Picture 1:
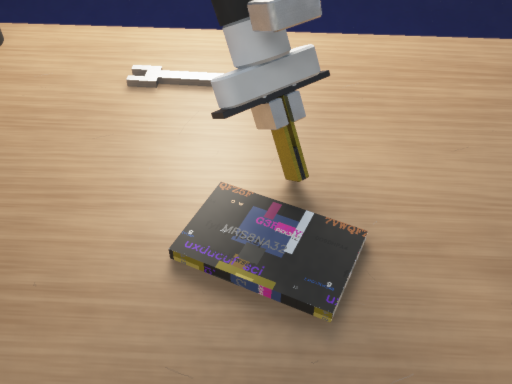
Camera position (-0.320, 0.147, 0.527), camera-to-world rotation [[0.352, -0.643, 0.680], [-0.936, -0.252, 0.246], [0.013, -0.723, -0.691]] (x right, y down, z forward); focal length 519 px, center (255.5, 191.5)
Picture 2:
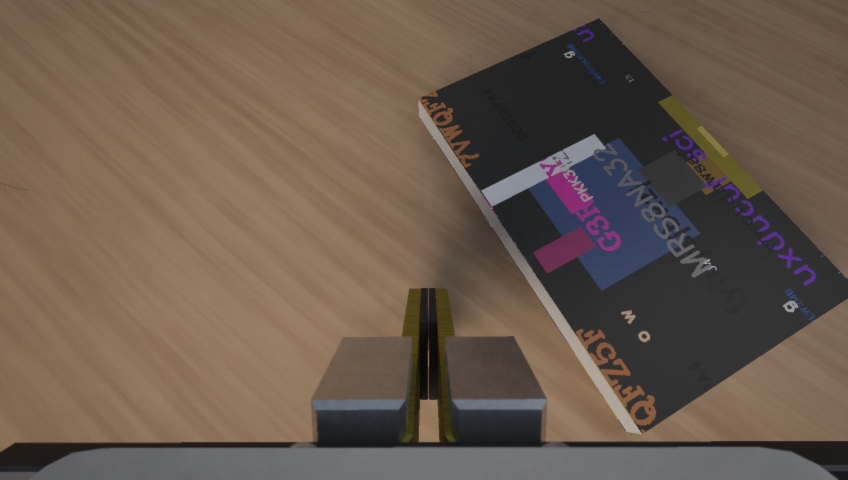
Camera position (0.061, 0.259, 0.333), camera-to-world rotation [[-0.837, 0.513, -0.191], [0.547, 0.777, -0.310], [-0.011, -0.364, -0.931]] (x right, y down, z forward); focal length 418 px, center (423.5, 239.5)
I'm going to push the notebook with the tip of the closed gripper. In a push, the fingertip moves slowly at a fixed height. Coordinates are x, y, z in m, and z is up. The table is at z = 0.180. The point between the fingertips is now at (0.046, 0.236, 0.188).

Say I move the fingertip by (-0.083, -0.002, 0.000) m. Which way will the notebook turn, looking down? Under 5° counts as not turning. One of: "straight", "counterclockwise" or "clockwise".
straight

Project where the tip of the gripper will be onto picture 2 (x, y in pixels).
(604, 196)

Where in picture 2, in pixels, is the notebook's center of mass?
(610, 192)
